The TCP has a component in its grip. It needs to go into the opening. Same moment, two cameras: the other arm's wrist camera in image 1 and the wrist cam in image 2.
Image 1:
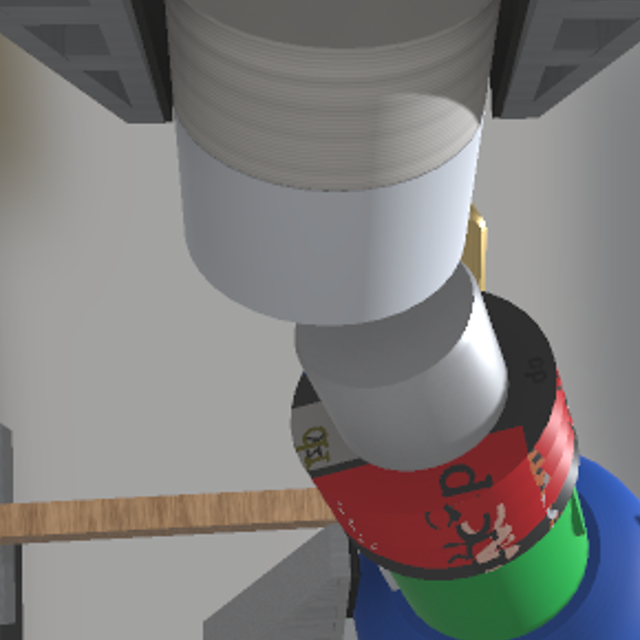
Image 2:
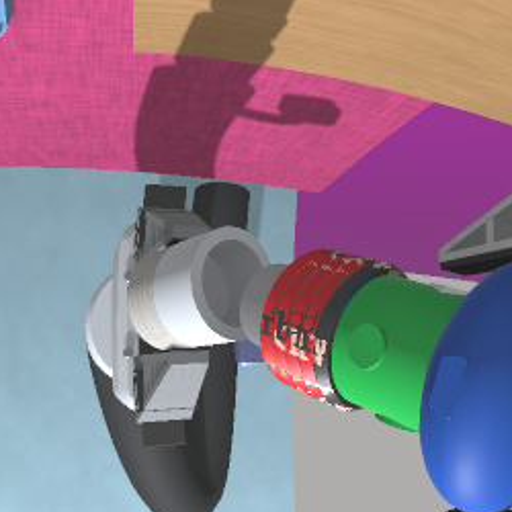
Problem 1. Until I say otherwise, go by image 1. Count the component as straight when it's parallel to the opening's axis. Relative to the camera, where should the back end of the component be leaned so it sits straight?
Toward the camera
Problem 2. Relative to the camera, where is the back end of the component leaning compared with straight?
Away from the camera
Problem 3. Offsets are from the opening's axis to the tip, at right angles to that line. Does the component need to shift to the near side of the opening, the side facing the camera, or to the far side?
far
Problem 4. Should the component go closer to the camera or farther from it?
Farther
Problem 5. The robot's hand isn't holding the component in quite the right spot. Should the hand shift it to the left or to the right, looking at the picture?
It should shift it to the left.
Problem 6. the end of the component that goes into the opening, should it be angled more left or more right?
right
